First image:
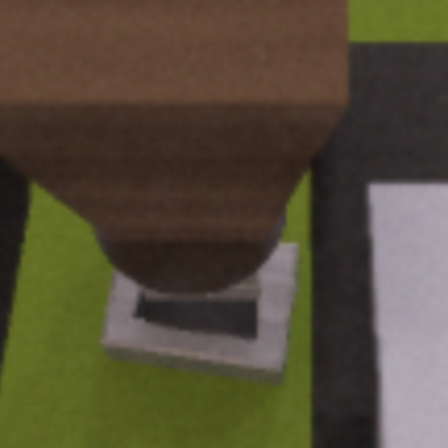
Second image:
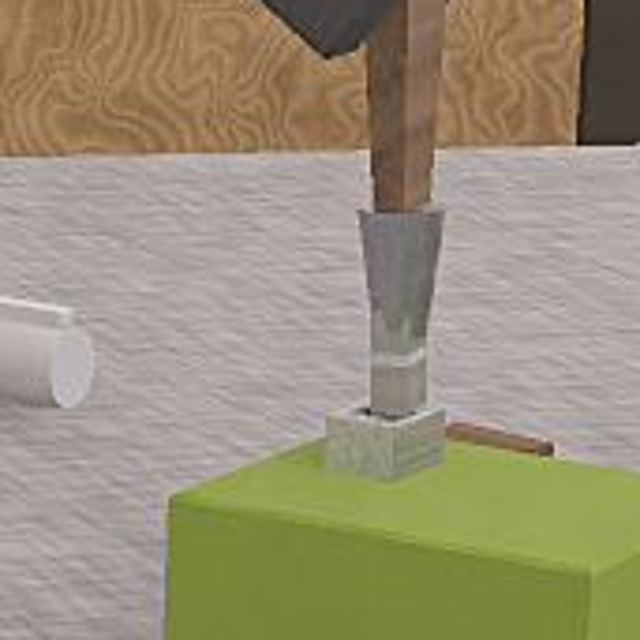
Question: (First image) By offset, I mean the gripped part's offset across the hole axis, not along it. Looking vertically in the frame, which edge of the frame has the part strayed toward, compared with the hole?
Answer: The top edge
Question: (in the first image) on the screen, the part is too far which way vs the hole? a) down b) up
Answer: b
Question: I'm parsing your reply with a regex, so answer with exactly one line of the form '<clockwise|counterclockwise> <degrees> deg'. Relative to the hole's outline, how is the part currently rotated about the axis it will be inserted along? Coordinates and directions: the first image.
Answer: counterclockwise 8 deg
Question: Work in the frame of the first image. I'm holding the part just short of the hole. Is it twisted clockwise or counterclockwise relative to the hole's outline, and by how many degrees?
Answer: Counterclockwise, 8 degrees.
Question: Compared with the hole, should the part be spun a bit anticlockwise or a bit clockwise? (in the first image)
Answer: clockwise
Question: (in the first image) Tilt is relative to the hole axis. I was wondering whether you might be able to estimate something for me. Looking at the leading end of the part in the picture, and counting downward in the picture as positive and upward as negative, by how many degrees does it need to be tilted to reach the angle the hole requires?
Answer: +2°
